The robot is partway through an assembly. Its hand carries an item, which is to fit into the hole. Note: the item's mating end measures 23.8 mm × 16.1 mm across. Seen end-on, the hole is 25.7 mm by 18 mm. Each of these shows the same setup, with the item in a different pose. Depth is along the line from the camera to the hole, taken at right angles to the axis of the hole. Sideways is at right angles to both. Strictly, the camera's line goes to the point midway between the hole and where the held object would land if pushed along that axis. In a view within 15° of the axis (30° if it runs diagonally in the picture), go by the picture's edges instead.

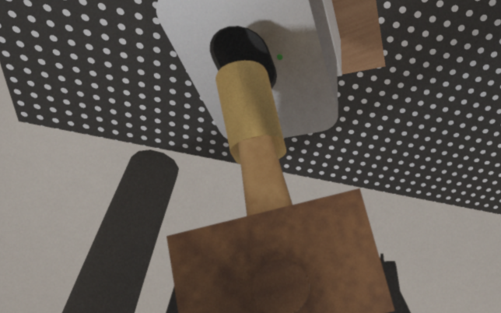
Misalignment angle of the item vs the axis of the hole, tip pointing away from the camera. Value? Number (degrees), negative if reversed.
-21
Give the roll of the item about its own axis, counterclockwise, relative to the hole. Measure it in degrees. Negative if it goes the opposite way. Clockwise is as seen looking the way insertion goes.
-10
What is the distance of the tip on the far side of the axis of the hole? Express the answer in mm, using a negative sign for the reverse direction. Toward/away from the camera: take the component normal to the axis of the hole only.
-2.4
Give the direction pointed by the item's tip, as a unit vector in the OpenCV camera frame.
[-0.26, -0.93, 0.25]

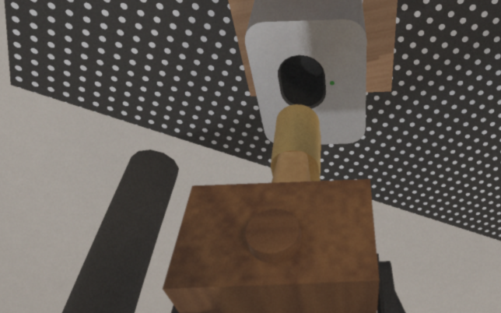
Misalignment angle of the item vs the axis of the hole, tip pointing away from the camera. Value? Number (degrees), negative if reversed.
0
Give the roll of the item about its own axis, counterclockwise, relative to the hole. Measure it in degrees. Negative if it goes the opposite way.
0
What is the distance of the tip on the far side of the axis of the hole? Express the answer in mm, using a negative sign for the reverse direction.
0.0
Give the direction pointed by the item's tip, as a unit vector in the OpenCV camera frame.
[-0.03, -0.74, 0.67]

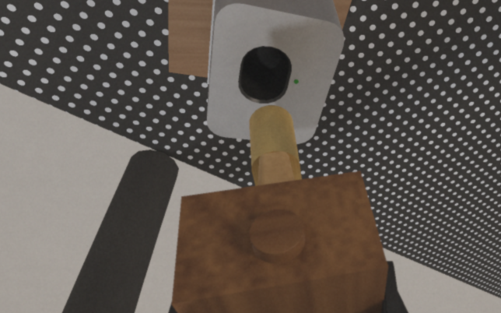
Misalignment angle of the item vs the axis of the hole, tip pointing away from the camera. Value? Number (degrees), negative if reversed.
2
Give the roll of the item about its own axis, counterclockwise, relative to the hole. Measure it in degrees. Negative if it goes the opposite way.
17
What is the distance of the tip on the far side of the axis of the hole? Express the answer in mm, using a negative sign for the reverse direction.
7.3
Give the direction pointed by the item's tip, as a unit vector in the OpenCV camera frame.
[-0.19, -0.74, 0.65]

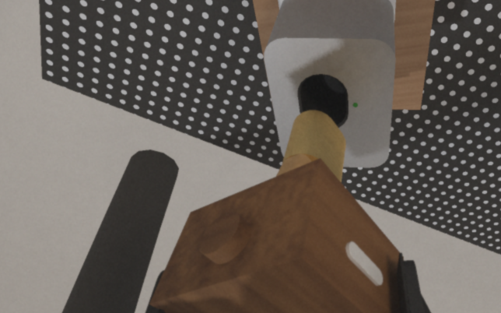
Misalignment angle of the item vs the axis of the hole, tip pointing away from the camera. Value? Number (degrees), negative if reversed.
2
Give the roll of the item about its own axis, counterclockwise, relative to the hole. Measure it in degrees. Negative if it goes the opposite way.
30
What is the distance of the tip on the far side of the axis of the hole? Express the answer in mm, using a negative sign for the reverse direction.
4.6
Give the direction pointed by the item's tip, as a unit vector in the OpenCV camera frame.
[0.08, -0.72, 0.69]

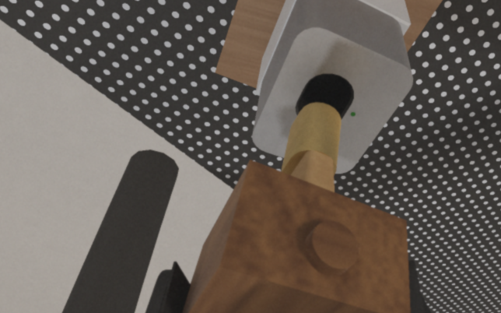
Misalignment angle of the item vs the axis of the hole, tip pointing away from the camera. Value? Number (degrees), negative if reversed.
-2
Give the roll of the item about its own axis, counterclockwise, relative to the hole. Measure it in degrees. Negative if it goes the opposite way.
-2
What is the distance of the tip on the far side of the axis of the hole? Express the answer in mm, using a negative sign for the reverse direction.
1.9
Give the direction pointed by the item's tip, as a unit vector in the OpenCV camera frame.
[0.05, -0.76, 0.65]

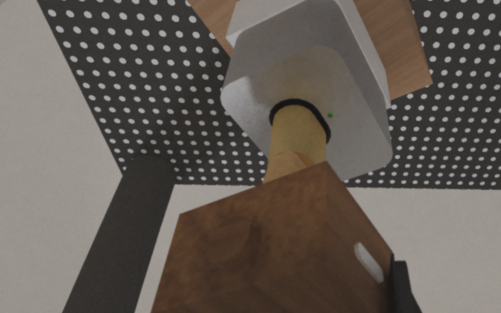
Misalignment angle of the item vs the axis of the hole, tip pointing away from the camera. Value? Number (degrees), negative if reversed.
0
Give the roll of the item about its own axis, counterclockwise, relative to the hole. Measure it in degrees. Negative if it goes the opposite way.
0
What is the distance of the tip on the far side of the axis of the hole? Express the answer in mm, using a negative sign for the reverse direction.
-0.6
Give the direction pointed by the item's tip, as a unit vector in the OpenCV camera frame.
[-0.04, -0.74, 0.67]

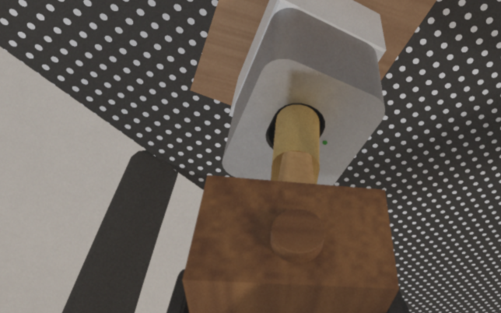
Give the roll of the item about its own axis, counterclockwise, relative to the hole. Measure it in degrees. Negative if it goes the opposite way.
18
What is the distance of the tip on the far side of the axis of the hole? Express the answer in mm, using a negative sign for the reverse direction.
-2.0
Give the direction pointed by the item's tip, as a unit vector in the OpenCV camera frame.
[-0.05, -0.74, 0.67]
